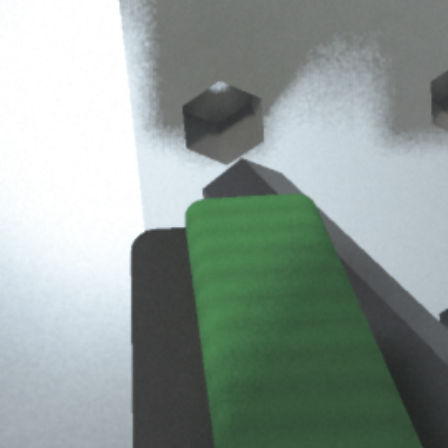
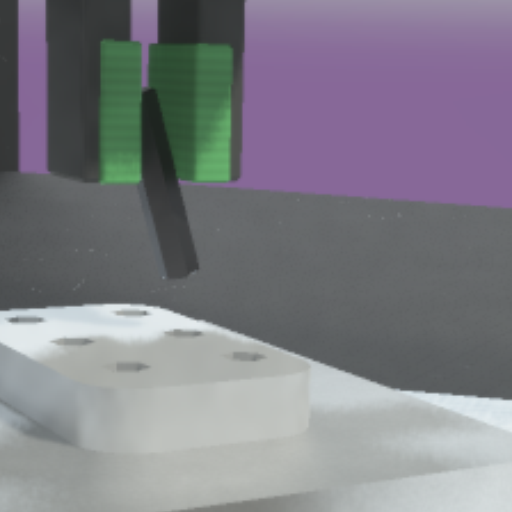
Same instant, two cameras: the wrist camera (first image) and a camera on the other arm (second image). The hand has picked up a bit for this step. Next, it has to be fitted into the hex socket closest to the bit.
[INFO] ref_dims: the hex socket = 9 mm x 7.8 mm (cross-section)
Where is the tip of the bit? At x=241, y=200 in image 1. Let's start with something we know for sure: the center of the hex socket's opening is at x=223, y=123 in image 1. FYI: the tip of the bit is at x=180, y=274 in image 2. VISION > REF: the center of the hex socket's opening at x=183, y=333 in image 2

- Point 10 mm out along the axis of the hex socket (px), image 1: x=236, y=170
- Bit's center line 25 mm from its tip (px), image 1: x=414, y=395
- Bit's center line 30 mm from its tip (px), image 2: x=144, y=130
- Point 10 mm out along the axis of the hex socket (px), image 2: x=184, y=284
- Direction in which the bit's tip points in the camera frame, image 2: [0.21, 0.92, 0.33]
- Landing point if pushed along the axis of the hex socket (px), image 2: x=179, y=331
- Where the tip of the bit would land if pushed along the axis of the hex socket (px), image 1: x=225, y=142

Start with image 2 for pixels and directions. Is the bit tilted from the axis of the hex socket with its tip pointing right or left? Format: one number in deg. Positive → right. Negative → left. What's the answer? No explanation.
14

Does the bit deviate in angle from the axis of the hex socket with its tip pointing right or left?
Right

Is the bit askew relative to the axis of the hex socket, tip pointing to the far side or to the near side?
Far side

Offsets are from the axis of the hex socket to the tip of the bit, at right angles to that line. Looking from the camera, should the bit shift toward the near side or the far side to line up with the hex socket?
Near side

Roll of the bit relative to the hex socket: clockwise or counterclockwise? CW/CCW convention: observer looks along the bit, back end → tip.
Clockwise

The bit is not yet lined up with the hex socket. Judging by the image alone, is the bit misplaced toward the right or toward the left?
Toward the left

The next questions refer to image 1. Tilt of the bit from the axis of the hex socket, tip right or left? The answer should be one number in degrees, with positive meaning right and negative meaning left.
-16
